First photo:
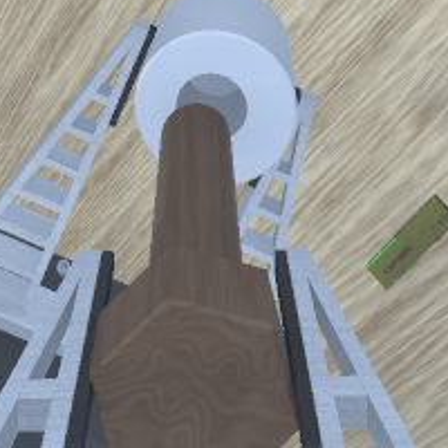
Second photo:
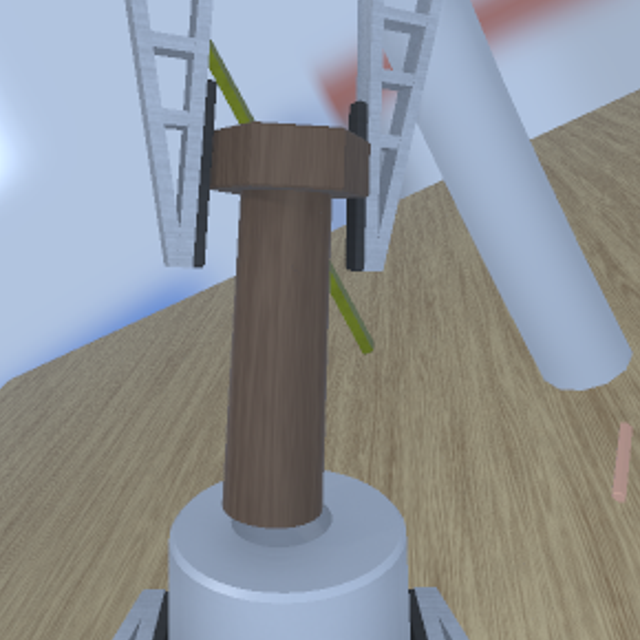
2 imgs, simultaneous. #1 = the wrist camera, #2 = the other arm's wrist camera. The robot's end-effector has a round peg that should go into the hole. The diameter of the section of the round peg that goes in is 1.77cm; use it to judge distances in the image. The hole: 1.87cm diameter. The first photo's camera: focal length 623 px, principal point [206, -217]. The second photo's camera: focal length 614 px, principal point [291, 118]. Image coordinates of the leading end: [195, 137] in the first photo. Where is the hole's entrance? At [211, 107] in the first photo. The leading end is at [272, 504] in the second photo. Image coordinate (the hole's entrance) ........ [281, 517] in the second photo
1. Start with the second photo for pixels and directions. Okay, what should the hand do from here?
Swing the round peg's rear end 4° to the left and 5° nearer to the camera, pivoting on its leading end. Shift the round peg 1.6 mm to the right and 5.9 mm further from the camera. Then slide it straight in.
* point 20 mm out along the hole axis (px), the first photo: [205, 159]
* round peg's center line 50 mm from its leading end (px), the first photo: [195, 309]
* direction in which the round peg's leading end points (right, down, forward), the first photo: [-0.02, -0.03, 1.00]
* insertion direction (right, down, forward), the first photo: [0.07, -0.08, 0.99]
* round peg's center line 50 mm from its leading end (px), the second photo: [285, 218]
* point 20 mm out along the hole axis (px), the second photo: [279, 405]
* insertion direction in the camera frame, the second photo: [0.02, 0.99, -0.11]
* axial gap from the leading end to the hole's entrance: 5.2 mm
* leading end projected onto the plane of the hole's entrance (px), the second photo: [272, 536]
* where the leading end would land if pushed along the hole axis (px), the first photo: [197, 124]
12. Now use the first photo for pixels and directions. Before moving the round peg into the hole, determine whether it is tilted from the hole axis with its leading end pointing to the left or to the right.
left
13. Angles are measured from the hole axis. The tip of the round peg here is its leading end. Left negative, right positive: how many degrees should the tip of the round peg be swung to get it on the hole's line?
5°
